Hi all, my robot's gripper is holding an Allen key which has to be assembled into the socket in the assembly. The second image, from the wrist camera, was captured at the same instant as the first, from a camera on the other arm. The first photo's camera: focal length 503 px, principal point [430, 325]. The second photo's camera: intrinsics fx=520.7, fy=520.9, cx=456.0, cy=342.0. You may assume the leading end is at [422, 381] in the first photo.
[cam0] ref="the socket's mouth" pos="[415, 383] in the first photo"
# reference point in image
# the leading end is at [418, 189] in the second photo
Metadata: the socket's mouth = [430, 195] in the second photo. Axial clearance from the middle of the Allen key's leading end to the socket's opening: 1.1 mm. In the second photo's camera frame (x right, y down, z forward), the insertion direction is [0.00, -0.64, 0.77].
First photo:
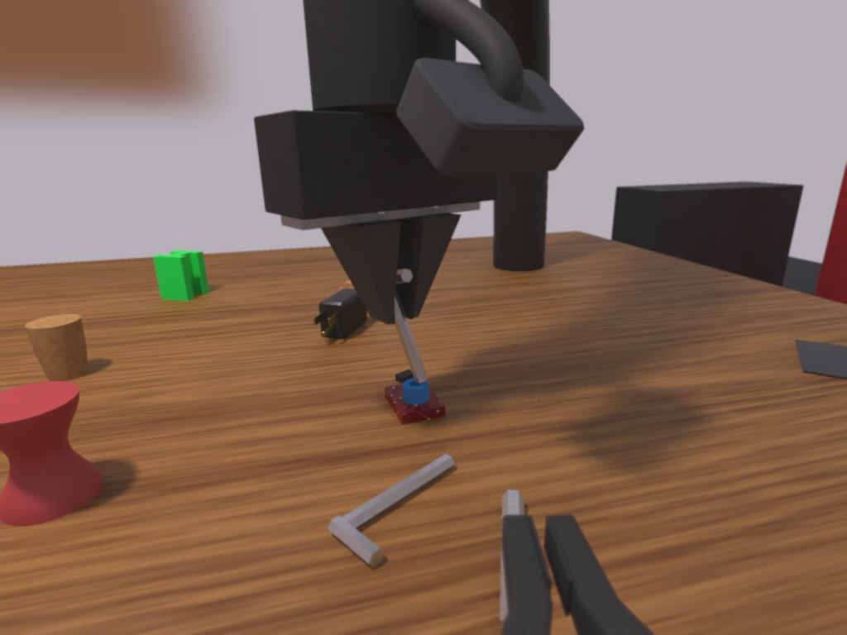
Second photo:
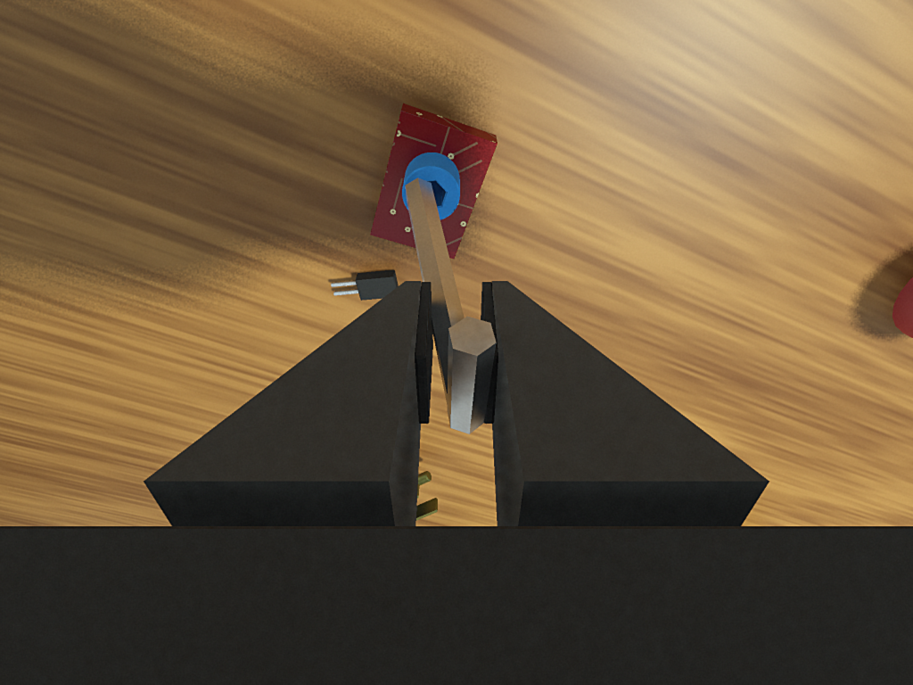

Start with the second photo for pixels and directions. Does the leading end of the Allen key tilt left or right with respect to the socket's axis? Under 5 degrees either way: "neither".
Left

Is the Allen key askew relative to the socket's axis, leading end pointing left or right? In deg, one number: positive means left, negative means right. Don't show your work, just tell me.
+12.6

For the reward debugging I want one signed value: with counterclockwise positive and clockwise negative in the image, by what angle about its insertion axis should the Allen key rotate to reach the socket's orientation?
-18.3°

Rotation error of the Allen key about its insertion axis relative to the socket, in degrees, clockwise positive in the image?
-18.3

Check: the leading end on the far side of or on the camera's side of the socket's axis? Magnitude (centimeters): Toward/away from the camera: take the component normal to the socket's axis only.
Camera's side, 0.17 cm

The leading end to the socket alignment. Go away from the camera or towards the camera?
Away

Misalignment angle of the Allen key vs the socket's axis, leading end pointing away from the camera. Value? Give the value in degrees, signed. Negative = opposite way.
-13.3

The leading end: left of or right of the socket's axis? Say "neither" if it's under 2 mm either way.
Left
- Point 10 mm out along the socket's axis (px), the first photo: [415, 367]
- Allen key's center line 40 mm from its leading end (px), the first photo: [399, 319]
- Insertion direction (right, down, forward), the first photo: [0.02, 0.94, 0.33]
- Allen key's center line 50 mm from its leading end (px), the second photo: [452, 342]
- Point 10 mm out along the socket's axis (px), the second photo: [429, 212]
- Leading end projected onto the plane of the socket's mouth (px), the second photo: [418, 187]
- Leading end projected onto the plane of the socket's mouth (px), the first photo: [422, 382]
